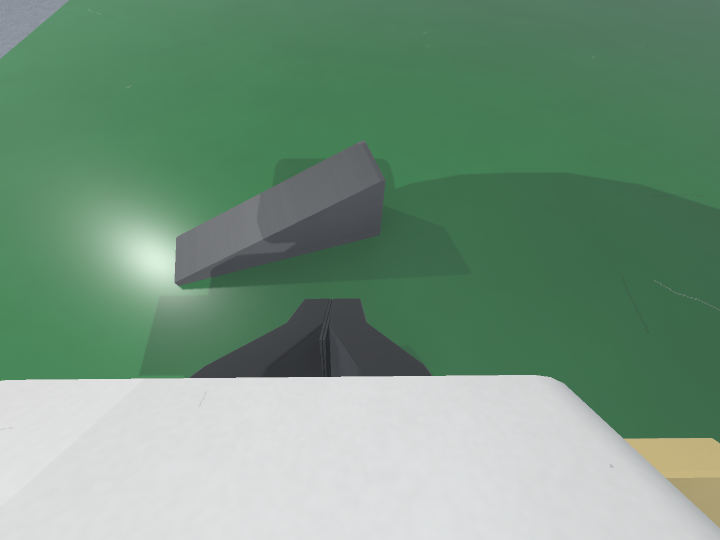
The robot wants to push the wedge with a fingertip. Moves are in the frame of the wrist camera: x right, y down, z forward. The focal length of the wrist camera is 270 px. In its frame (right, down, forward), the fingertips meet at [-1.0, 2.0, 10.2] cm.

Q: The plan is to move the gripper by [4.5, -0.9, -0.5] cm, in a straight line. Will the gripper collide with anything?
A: No
